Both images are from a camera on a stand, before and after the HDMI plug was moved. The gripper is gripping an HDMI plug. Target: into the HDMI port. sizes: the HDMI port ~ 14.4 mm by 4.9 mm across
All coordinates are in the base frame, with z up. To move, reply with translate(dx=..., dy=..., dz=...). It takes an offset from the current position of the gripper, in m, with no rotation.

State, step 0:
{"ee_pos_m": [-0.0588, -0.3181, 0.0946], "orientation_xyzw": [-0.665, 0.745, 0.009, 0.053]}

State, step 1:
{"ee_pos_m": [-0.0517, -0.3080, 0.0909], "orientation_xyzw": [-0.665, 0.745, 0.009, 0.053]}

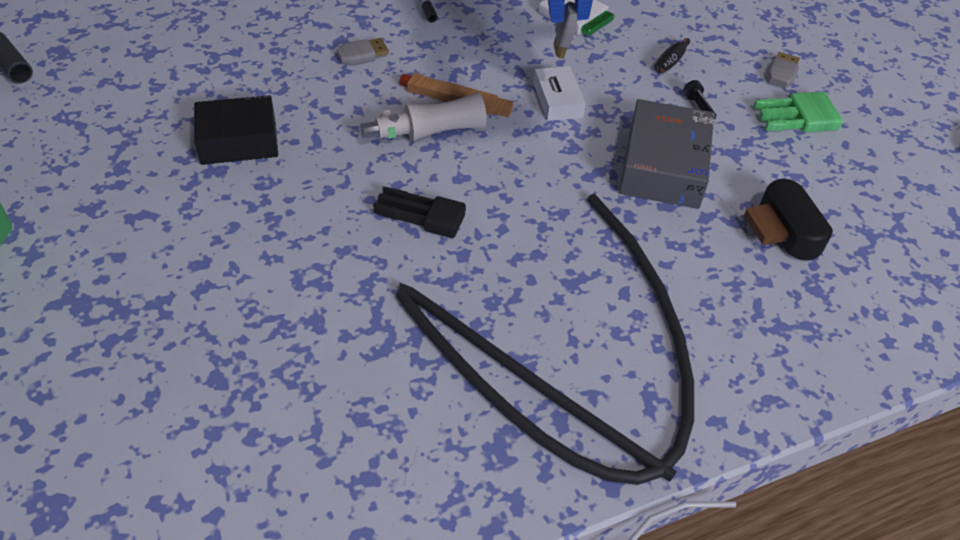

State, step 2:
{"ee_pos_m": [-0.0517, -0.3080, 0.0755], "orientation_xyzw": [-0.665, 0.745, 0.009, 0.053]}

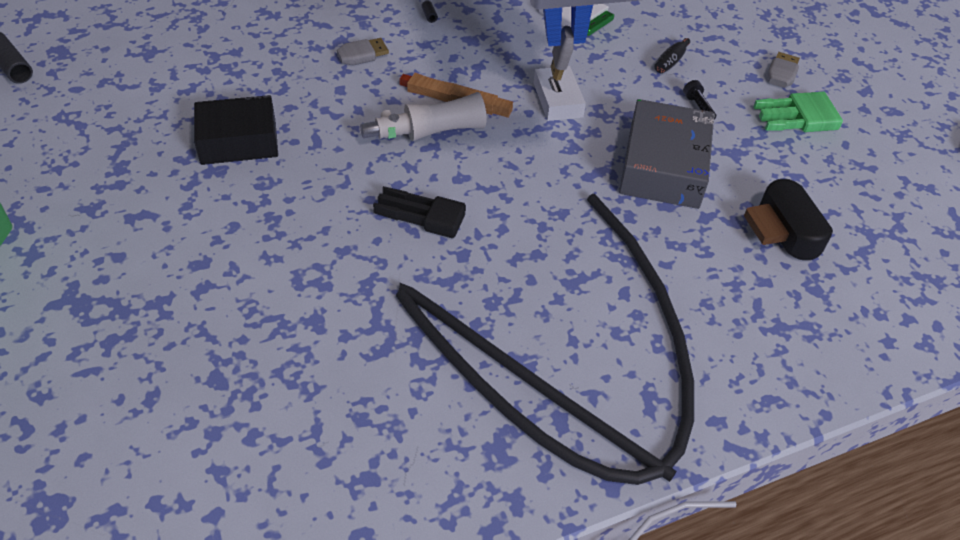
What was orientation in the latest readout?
[-0.665, 0.745, 0.009, 0.053]

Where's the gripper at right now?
[-0.0517, -0.3080, 0.0755]

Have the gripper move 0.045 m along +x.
translate(dx=0.0450, dy=0.0000, dz=0.0000)
